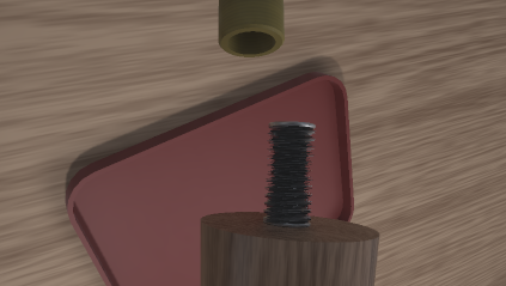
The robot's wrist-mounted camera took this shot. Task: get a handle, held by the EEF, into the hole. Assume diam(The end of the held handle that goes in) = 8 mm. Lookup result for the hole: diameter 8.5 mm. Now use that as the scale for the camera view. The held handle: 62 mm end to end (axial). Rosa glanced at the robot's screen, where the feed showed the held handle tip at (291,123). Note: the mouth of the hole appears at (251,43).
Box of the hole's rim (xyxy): [227, 31, 275, 54]
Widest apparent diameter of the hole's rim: 48 px
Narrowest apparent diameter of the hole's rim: 23 px
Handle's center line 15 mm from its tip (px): (286,215)
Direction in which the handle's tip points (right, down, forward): [0.05, -1.00, 0.00]
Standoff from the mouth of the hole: 15.2 mm
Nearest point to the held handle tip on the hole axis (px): (251,126)
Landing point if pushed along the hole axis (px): (289,38)
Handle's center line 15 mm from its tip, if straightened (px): (294,216)
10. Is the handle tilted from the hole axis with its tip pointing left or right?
Right
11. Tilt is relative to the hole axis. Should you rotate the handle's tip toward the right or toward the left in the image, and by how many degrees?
Toward the left, 4.1°
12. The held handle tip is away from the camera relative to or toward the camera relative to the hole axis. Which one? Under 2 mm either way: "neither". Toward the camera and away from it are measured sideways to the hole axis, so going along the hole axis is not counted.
neither
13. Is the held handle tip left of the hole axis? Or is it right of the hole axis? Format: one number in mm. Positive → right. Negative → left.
6.6
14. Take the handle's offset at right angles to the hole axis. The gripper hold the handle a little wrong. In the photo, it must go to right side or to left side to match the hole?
Left side
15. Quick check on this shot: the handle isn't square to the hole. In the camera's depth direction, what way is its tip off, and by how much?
Toward the camera, 10.0°
